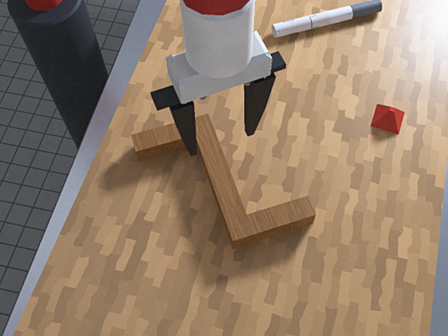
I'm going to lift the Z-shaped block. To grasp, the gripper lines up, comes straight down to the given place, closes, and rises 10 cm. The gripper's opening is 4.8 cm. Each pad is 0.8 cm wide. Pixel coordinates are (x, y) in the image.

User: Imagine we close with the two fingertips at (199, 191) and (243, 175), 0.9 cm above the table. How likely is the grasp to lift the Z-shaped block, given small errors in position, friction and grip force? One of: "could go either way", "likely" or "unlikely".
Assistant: likely
